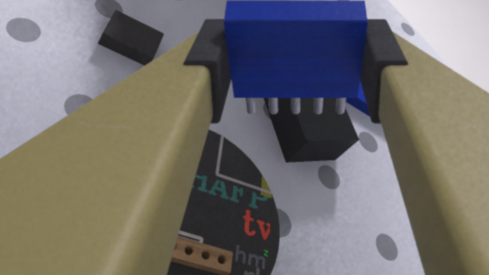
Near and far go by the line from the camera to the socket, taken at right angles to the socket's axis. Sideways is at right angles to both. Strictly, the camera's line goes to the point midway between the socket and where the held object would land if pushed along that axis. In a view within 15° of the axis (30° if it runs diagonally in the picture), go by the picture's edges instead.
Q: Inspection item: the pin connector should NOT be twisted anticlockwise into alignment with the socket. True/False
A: True
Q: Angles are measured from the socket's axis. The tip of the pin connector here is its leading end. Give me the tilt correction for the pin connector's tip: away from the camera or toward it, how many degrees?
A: Toward the camera, 21.0°
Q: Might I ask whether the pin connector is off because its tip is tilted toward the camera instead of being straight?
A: No
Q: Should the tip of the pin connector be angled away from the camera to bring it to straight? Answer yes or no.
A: no
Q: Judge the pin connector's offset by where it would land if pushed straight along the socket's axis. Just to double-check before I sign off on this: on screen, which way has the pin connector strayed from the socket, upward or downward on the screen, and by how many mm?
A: Upward, 5.9 mm
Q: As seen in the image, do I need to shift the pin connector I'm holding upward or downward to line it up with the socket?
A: downward
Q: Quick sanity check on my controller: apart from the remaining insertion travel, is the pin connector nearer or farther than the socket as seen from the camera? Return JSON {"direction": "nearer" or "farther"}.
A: {"direction": "farther"}
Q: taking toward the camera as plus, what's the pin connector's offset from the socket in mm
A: -8.8 mm
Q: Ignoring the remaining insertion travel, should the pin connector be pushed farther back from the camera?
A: No.
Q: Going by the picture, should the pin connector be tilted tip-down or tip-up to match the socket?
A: tip-up
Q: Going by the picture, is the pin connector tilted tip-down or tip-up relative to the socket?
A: tip-down
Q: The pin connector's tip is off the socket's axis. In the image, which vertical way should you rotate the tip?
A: Up
